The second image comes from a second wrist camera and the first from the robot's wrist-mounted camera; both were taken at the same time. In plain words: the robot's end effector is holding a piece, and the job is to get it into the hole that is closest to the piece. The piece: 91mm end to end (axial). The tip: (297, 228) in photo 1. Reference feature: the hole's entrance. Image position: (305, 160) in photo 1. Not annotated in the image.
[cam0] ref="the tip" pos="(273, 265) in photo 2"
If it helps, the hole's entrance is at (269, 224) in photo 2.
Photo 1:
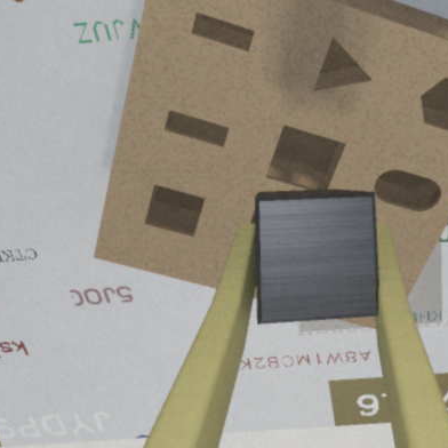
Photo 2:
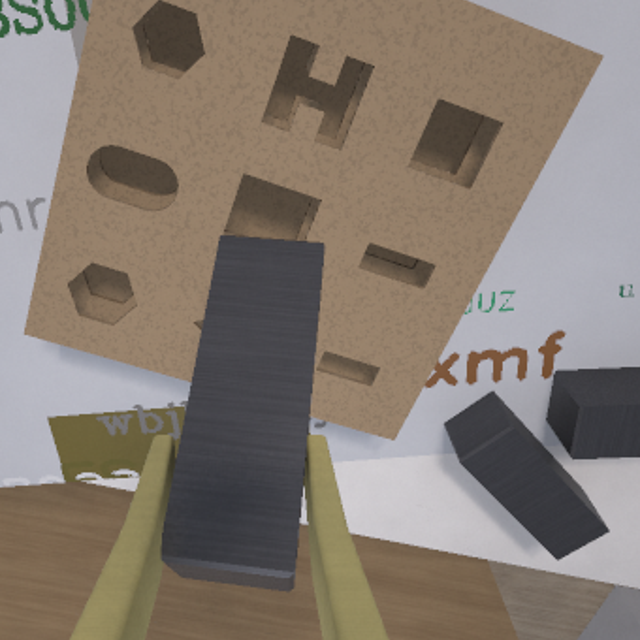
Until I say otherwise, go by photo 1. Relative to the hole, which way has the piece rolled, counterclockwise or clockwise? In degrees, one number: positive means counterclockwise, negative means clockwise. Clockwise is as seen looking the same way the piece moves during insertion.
+19.1

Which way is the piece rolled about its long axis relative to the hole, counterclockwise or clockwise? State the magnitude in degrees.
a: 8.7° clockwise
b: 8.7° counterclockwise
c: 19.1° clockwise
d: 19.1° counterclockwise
d

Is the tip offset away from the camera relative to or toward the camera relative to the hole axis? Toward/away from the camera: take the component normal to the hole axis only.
away

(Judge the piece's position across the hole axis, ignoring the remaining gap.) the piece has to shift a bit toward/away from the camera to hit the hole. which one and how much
toward, 3.0 mm

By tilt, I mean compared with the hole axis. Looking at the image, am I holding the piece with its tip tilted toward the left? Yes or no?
Yes

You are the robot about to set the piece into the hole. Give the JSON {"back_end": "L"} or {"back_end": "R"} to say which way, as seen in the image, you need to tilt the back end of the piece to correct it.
{"back_end": "L"}

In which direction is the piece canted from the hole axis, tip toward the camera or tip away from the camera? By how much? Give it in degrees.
away, 34.5°

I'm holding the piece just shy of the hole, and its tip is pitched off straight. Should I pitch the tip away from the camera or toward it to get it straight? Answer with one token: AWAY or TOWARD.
TOWARD
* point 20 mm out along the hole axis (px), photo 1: (303, 184)
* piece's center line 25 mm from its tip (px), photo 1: (301, 233)
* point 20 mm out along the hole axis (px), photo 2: (269, 242)
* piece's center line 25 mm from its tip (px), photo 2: (263, 336)
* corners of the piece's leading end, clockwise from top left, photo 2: (225, 234), (321, 242), (317, 292), (232, 285)
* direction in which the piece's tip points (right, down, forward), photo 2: [0.12, -0.86, 0.50]
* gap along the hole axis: 47.4 mm
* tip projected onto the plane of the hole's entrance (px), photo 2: (272, 216)
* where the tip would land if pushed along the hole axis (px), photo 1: (303, 165)

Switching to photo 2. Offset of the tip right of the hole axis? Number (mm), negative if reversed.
+1.1

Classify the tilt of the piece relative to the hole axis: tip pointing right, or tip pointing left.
right

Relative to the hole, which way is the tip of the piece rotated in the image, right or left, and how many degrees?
Right, 8.2 degrees
